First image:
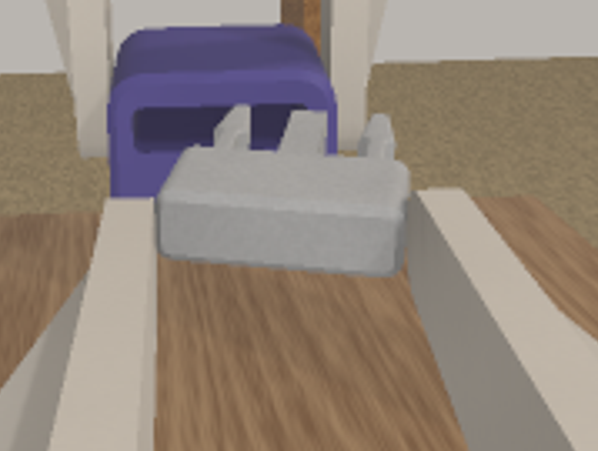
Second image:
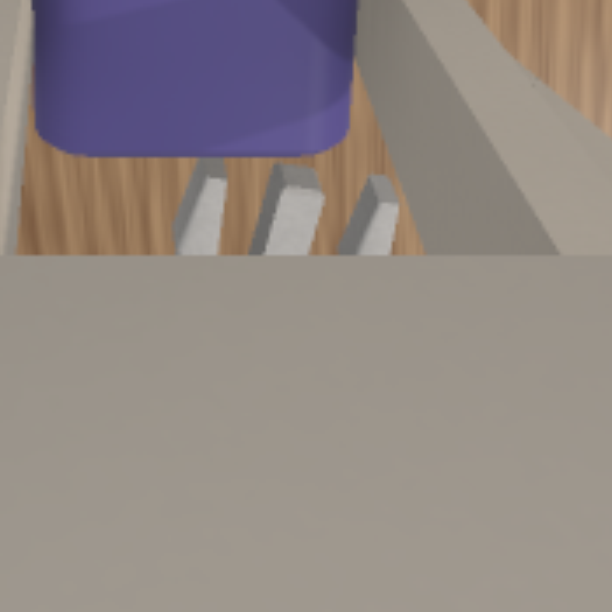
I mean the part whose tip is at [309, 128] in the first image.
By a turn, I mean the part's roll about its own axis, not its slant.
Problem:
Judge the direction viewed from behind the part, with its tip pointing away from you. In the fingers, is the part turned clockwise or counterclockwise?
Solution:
clockwise
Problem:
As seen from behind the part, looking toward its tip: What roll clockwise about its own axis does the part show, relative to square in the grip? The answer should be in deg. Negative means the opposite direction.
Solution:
2
